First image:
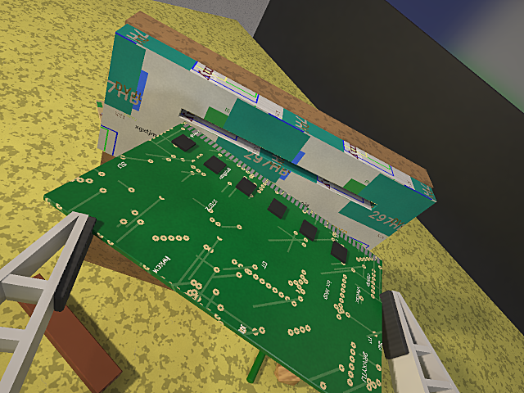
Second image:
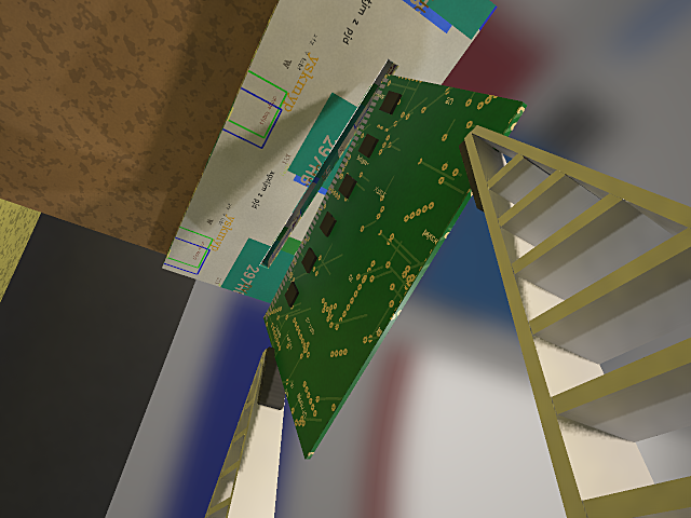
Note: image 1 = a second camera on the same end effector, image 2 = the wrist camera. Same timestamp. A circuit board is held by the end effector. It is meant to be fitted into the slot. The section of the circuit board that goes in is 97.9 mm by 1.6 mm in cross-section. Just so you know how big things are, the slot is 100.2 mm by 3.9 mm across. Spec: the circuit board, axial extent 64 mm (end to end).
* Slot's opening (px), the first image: x=285, y=164
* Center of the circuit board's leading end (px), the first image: x=283, y=192
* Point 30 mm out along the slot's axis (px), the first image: x=281, y=212
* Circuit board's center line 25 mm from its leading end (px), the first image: x=263, y=225
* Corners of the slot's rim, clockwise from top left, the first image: x=182, y=109, x=376, y=204, x=370, y=209, x=180, y=116
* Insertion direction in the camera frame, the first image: [0.11, -0.69, 0.72]
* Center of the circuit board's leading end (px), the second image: x=320, y=208
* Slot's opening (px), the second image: x=318, y=181
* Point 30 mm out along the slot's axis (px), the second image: x=322, y=227
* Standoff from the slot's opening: 19 mm
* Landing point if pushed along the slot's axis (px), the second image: x=318, y=181
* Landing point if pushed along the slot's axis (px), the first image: x=285, y=164
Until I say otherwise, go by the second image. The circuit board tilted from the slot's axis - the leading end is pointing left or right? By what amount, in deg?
15° left
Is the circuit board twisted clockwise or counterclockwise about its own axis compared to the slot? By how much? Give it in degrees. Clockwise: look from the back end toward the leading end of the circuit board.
0°
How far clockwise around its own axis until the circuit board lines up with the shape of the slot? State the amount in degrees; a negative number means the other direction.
0
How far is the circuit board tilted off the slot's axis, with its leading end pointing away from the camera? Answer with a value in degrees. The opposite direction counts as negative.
11
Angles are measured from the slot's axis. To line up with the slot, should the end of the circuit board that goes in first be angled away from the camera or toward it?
toward
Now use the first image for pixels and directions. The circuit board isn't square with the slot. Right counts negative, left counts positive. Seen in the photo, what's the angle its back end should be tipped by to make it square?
-13°
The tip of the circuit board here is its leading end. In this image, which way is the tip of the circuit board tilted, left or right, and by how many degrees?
Right, 13 degrees
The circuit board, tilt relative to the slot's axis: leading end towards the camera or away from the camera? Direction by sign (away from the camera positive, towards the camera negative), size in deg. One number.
13
